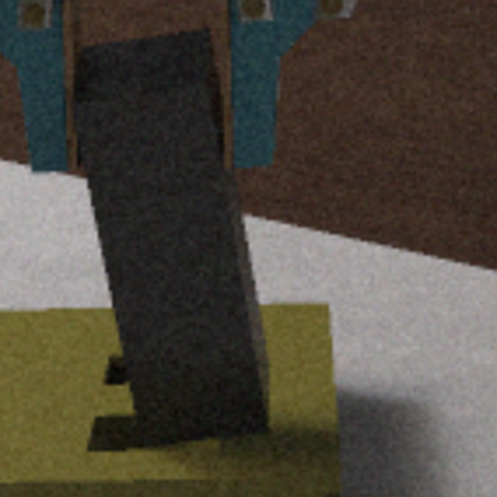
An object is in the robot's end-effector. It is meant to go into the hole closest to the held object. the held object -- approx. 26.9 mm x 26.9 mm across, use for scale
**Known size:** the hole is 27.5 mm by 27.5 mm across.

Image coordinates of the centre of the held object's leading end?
(206, 406)
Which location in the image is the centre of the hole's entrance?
(154, 432)
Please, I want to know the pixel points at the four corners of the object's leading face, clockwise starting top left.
(146, 380), (269, 365), (269, 432), (141, 447)
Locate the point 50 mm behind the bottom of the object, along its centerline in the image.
(167, 200)
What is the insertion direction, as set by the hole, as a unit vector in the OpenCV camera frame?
[0.05, 0.98, 0.21]
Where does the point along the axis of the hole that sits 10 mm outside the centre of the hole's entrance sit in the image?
(153, 386)
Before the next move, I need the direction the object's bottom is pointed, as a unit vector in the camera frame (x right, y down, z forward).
[0.21, 0.86, 0.46]
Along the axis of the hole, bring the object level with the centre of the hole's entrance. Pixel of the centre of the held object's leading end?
(207, 431)
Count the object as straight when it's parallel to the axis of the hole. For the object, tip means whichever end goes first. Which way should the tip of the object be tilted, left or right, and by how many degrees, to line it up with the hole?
Left, 8 degrees
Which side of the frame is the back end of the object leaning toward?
Left
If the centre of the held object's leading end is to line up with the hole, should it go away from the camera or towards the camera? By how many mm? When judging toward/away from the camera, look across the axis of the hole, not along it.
Can't tell exactly from this view: probably between 1.0 mm towards and 11.0 mm away. A closer look or another angle would help.
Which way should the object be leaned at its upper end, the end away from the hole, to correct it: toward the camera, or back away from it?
Back away from it
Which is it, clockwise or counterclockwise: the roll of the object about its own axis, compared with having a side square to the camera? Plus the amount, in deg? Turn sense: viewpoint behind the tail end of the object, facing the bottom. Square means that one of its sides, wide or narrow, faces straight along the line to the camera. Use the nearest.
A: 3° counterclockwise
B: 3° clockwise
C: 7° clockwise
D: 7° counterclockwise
C
